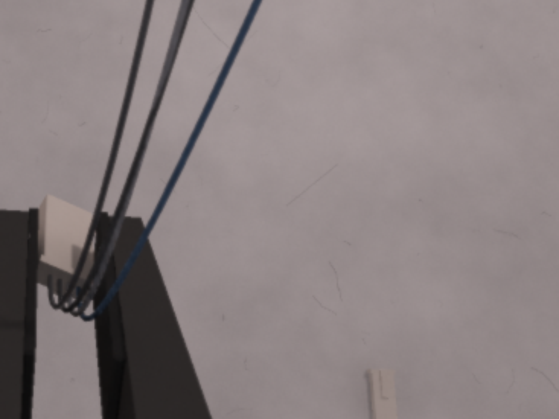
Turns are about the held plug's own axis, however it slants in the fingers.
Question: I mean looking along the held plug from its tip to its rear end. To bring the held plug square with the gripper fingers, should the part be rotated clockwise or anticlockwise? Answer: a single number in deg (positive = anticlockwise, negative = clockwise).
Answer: -23.0
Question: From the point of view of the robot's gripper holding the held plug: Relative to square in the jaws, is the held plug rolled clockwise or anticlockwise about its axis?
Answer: clockwise
